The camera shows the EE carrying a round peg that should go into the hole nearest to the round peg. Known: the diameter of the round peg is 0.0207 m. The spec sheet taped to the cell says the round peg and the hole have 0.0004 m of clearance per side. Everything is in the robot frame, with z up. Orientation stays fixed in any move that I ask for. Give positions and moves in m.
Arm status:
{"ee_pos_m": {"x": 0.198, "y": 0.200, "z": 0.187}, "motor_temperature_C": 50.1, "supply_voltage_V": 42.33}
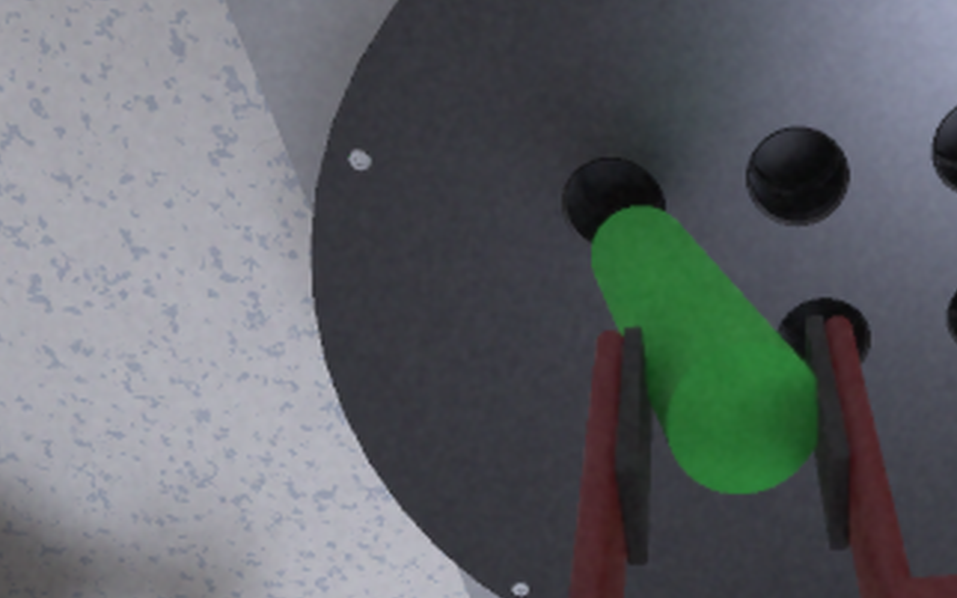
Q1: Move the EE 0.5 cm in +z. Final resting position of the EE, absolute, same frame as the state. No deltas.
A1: {"x": 0.198, "y": 0.200, "z": 0.192}
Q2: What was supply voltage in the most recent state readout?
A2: 42.33 V
